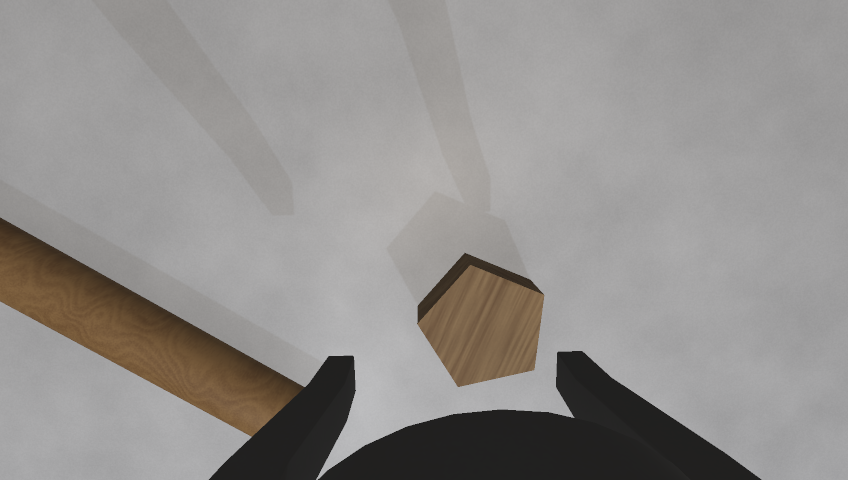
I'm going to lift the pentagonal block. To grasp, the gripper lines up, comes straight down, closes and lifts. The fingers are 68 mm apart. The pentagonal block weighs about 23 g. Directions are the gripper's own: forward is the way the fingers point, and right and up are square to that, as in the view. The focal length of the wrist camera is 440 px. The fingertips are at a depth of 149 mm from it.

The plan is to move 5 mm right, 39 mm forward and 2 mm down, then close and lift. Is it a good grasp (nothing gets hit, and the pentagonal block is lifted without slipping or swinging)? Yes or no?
Yes
